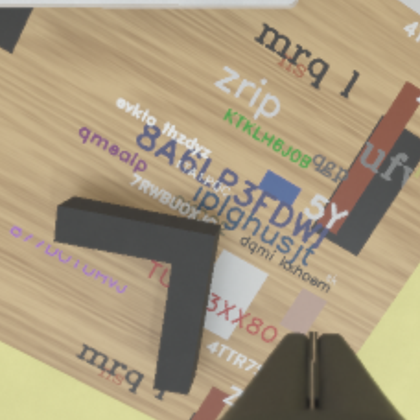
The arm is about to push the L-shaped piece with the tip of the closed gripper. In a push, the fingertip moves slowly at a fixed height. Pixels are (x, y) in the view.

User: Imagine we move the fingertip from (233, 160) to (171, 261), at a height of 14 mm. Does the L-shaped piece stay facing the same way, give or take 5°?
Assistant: Yes.
